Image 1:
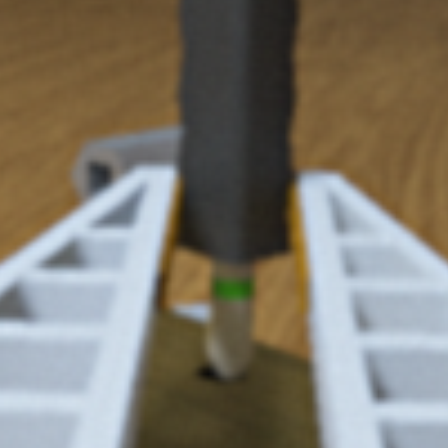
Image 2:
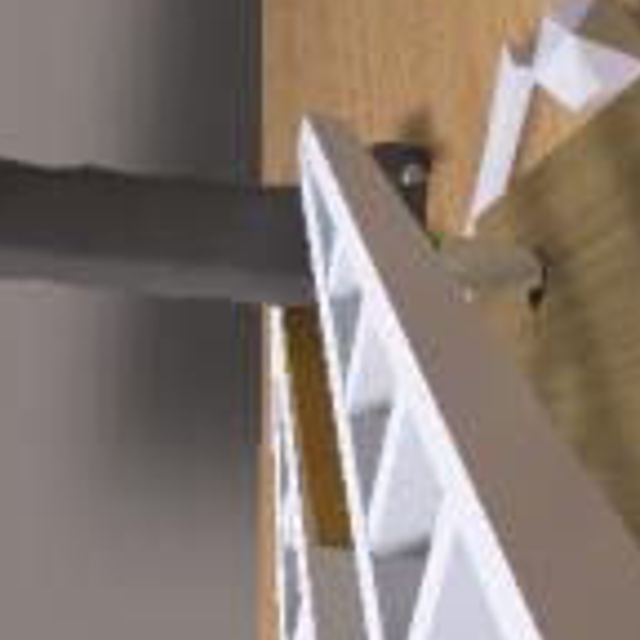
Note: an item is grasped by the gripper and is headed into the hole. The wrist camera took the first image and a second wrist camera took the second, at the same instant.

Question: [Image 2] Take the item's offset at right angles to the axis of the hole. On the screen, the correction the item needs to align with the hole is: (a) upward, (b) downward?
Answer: (b) downward
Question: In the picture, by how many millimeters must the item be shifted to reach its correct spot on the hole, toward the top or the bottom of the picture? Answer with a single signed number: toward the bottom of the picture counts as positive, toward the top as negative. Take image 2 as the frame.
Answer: +1 mm
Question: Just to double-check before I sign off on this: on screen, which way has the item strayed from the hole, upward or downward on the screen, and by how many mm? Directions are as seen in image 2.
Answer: Upward, 1 mm
